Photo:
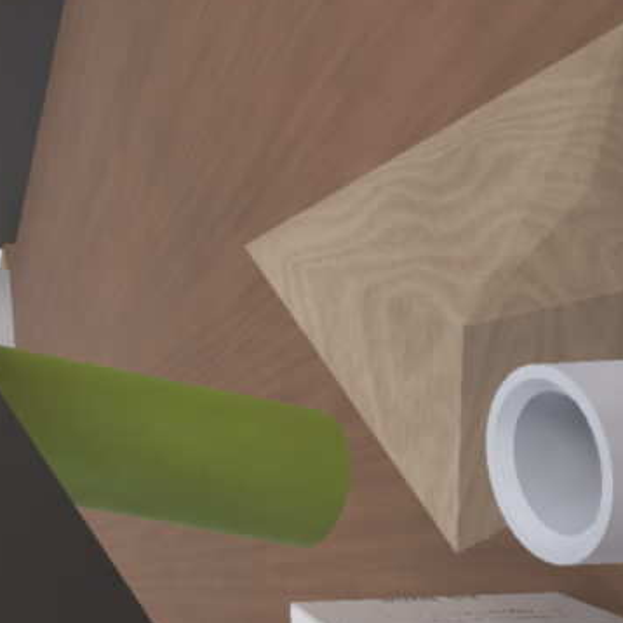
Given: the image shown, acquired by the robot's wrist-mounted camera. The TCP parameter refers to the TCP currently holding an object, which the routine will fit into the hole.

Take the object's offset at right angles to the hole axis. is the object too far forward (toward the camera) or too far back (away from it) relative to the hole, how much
too far back, 2 mm
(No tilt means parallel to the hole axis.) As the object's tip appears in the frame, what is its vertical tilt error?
Tip tilted down
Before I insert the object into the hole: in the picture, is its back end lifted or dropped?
Lifted
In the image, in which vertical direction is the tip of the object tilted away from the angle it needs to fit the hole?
Down
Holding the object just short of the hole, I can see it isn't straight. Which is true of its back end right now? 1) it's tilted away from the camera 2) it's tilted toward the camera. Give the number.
2
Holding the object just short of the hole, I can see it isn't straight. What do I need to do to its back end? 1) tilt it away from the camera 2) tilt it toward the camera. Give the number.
1
